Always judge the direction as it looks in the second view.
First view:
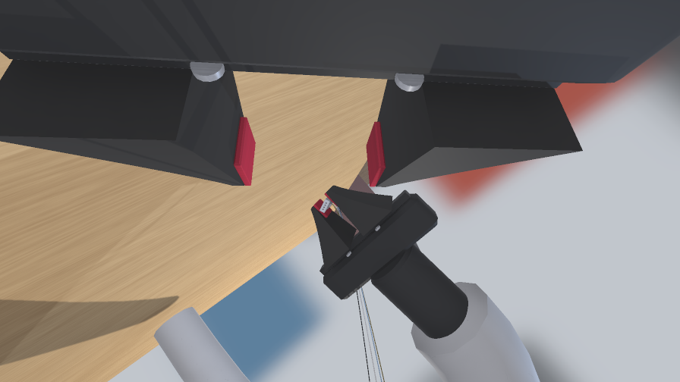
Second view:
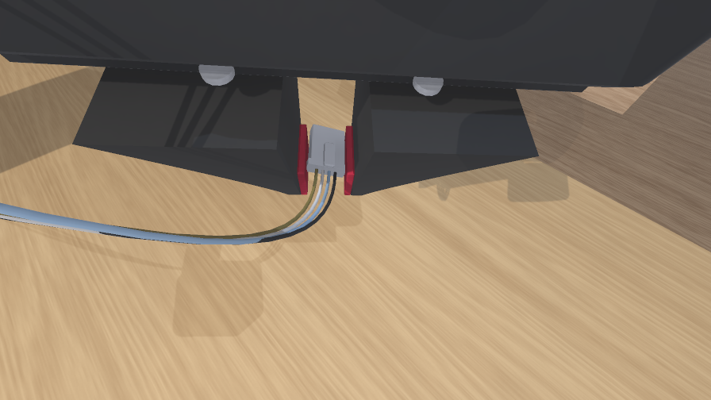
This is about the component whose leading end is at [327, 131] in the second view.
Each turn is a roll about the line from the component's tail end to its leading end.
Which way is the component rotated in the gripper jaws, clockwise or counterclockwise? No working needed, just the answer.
clockwise
